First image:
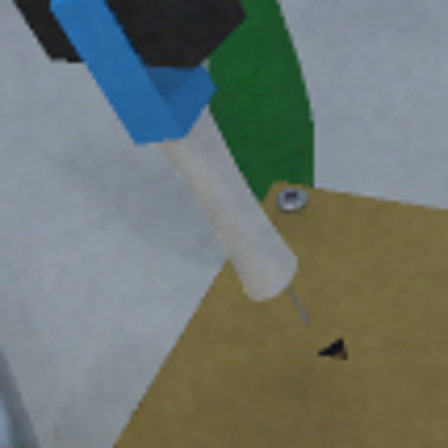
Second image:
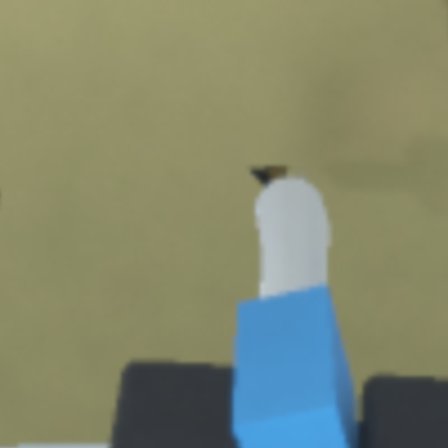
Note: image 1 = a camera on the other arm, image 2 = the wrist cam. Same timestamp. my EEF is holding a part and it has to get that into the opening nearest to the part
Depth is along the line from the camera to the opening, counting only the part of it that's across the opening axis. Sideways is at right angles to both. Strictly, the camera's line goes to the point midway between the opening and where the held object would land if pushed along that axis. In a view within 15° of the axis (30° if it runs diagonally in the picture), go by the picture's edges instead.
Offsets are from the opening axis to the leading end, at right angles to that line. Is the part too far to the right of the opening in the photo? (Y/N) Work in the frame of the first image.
N
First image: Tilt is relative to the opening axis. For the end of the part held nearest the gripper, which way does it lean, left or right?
left
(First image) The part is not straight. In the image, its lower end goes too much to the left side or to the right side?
right
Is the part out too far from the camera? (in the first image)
Yes
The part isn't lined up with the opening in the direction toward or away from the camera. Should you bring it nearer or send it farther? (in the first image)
Nearer
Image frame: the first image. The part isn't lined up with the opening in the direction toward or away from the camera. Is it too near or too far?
Too far
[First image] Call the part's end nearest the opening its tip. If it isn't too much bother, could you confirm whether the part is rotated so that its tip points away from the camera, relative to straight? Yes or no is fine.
No
